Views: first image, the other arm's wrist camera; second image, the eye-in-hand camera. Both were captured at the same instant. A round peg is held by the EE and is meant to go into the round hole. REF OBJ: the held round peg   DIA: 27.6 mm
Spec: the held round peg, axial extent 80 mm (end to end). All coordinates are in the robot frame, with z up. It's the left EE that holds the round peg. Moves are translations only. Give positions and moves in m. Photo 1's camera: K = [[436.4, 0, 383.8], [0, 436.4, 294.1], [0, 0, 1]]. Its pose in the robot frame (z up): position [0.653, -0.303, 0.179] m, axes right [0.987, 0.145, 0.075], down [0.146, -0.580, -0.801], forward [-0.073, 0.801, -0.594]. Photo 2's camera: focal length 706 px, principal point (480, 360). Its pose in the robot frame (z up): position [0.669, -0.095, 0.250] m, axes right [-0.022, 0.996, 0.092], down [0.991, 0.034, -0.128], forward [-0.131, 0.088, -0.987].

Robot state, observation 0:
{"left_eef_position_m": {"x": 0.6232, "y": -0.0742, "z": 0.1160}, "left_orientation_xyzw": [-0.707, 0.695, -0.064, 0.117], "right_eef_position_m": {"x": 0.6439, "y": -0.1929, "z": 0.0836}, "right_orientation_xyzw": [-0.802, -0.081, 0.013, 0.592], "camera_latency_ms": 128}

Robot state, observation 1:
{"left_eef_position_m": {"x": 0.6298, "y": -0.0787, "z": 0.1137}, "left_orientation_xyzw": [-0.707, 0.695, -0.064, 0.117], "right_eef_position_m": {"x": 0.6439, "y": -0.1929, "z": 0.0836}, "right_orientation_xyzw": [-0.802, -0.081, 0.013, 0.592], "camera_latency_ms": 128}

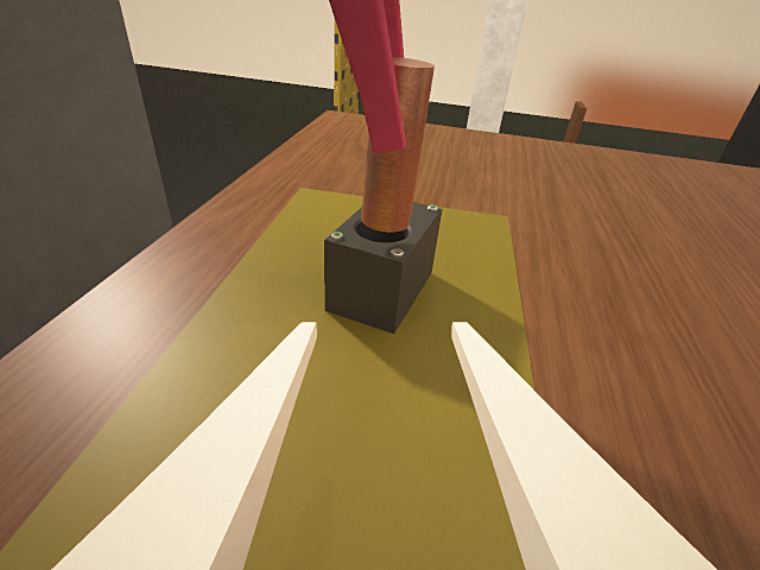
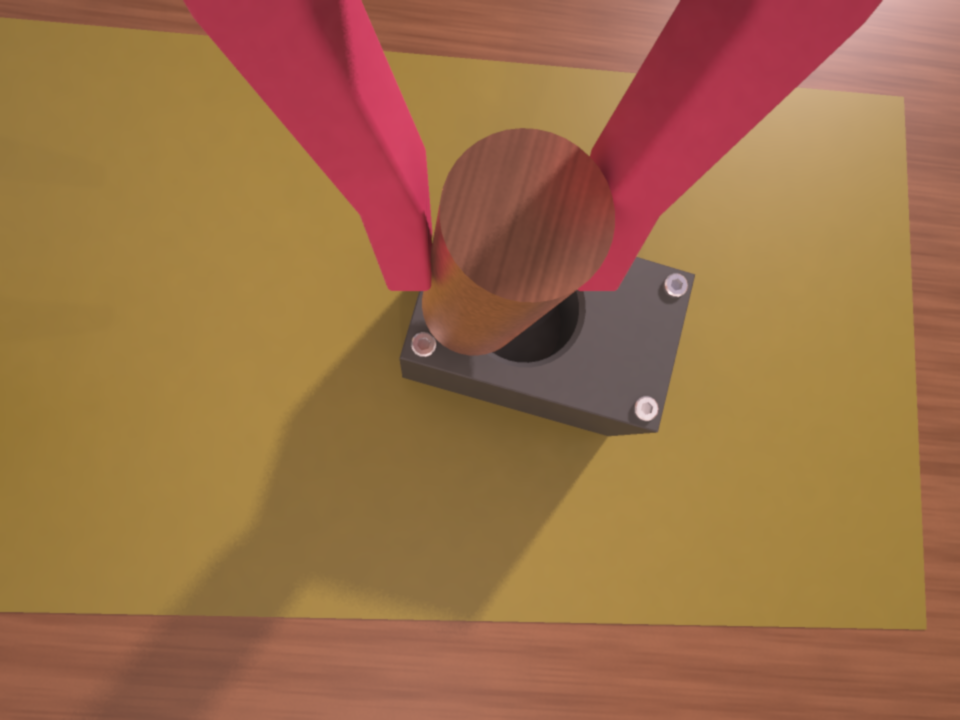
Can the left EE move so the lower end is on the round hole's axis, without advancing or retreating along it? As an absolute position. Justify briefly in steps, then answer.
Now at {"x": 0.6298, "y": -0.0787, "z": 0.1137}
Move by {"x": -0.0030, "y": 0.0157, "z": 0.0000}
x: 0.6298 - 0.0030 = 0.6268
y: -0.0787 + 0.0157 = -0.0630
z: 0.1137 + 0.0000 = 0.1137
=> {"x": 0.6268, "y": -0.0630, "z": 0.1137}
